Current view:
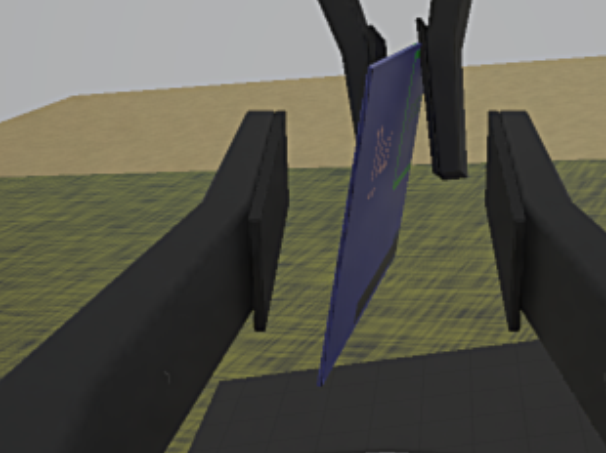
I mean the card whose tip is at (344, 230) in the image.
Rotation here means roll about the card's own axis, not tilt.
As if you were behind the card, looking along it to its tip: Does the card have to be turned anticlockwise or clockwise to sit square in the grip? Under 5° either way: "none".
clockwise

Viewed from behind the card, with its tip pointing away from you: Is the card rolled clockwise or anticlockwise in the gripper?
anticlockwise
